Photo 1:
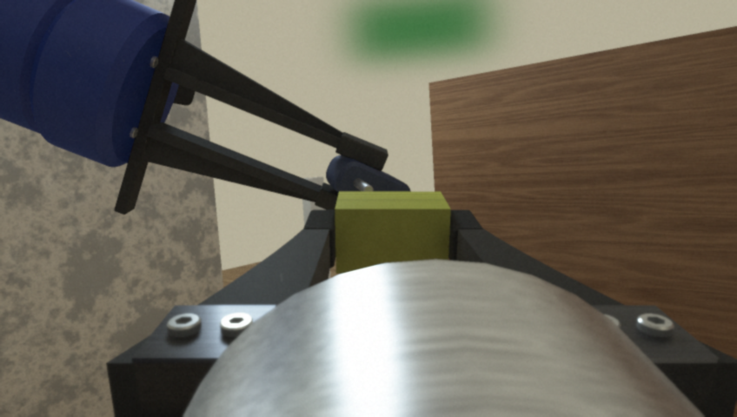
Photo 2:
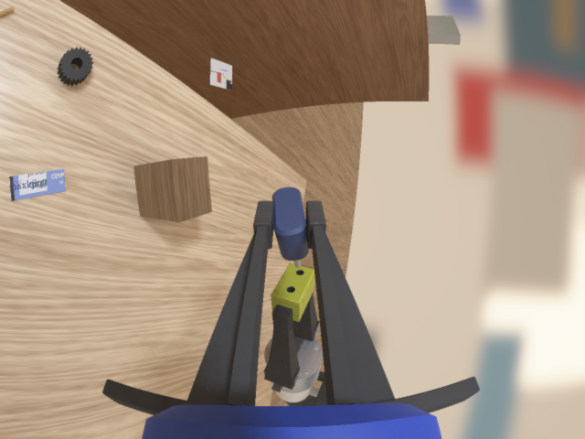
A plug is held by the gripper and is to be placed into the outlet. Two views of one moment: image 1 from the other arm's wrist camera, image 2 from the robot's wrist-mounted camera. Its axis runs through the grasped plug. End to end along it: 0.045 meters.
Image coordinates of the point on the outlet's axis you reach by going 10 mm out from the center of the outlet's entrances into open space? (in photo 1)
[388, 210]
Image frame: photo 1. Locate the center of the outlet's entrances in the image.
[389, 217]
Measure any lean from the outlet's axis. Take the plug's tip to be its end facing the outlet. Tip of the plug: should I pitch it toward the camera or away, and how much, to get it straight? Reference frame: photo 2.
Toward, 15°
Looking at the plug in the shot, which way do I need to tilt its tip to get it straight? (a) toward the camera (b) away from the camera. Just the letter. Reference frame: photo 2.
a
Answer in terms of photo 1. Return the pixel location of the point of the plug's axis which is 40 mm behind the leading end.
[363, 181]
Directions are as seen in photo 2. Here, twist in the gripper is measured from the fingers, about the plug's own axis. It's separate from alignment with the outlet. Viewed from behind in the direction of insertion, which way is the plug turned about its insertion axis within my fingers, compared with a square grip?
Anticlockwise
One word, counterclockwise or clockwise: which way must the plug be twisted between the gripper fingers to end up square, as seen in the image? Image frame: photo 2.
clockwise
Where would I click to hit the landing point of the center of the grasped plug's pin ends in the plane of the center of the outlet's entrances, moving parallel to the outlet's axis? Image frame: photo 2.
[296, 280]
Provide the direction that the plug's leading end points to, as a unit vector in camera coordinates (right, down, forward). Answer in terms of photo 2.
[0.12, 0.67, 0.73]
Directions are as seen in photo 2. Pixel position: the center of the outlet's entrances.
[295, 280]
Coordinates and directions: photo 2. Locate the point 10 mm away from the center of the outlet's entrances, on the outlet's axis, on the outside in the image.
[295, 271]
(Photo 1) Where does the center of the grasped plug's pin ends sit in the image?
[387, 198]
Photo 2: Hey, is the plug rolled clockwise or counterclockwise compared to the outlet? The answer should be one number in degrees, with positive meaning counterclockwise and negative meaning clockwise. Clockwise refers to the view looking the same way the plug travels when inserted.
26
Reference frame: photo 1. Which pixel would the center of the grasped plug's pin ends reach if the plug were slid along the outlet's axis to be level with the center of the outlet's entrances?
[390, 217]
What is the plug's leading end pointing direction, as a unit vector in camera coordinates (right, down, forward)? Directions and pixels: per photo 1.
[0.27, 0.23, -0.93]
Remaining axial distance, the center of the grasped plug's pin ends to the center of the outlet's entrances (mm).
27.3 mm
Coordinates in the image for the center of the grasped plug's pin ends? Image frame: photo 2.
[296, 253]
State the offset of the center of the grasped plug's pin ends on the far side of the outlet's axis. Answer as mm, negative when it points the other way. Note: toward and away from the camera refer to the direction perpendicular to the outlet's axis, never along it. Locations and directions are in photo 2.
0.2
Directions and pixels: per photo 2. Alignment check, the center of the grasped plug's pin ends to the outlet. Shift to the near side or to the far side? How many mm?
Near side, 0.2 mm
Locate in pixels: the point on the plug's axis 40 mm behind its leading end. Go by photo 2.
[288, 213]
